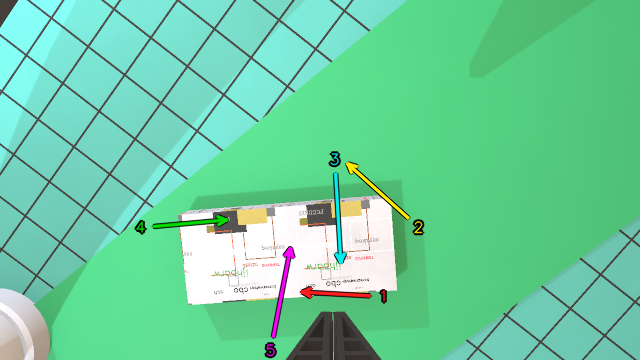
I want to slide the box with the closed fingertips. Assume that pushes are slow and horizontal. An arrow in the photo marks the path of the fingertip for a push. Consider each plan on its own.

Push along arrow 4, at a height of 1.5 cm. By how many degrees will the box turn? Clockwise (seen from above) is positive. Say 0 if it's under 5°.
8

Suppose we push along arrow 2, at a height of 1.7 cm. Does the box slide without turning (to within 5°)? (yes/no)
no
